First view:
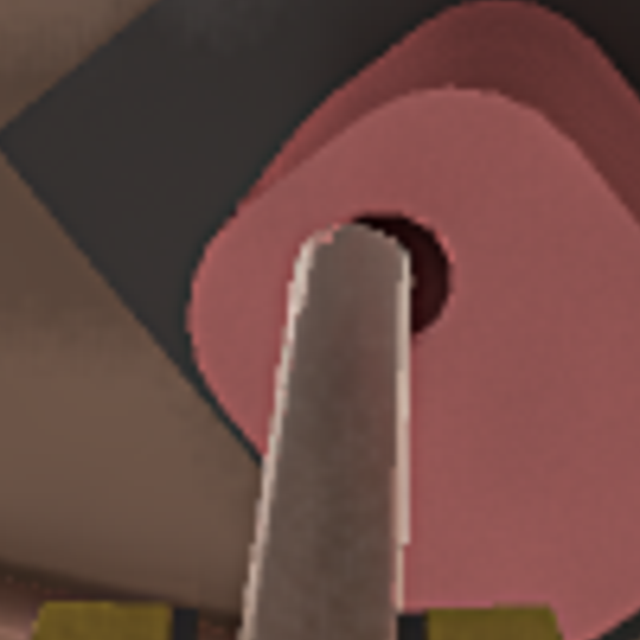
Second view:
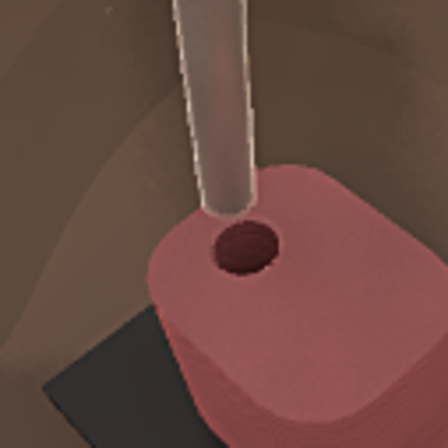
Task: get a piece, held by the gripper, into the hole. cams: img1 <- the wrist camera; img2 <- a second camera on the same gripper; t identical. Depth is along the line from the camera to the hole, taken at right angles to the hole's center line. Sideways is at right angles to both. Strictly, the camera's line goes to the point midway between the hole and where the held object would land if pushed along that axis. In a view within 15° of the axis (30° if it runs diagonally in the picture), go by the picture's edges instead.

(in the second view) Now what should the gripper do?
Swing the piece's rear end 5° to the left and 9° away from the viewer, pivoting on its leading end. Move the piece 3.3 mm toward the viewer. Then slide it straight in.
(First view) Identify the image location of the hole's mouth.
(384, 279)
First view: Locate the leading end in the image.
(353, 272)
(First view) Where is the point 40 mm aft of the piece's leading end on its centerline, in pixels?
(329, 546)
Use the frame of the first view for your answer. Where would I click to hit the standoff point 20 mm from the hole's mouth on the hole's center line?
(346, 361)
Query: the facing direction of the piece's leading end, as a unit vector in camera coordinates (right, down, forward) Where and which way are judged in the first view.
[0.05, -0.27, 0.96]
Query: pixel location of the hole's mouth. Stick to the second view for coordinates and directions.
(245, 244)
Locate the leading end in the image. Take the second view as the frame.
(228, 199)
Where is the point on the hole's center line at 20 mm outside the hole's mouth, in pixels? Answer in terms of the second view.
(224, 169)
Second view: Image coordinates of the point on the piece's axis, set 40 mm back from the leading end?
(213, 46)
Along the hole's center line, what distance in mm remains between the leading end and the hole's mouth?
8.5 mm
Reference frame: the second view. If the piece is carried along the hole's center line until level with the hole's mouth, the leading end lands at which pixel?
(237, 230)
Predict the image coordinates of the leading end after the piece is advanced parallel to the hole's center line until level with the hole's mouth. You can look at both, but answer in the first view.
(369, 241)
